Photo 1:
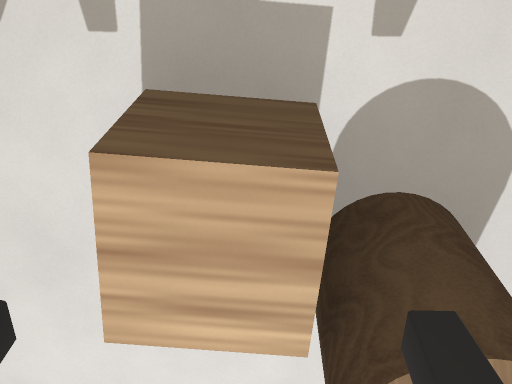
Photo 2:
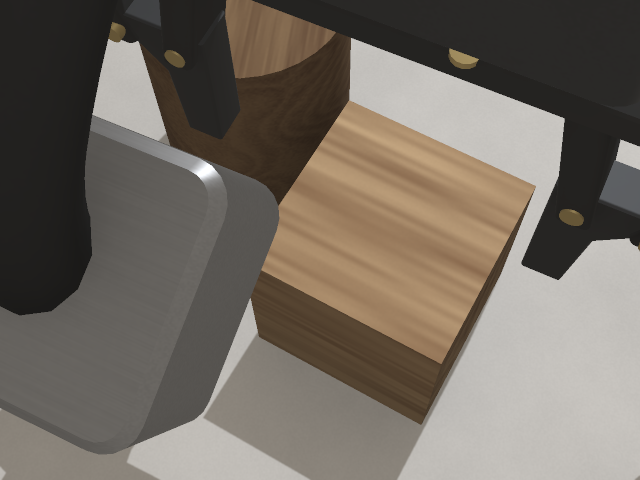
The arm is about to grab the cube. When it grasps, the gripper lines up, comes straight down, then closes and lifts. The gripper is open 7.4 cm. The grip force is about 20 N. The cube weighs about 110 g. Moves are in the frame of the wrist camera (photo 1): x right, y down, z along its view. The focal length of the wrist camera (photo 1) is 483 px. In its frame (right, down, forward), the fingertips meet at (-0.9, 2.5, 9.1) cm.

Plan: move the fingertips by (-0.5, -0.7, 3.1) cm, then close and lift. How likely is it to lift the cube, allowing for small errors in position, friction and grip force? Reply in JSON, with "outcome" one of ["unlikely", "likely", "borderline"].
{"outcome": "unlikely"}

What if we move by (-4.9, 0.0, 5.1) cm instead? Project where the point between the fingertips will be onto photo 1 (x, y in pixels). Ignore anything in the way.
(57, 277)

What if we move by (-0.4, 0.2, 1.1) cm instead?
(191, 322)

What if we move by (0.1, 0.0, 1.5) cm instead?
(220, 307)
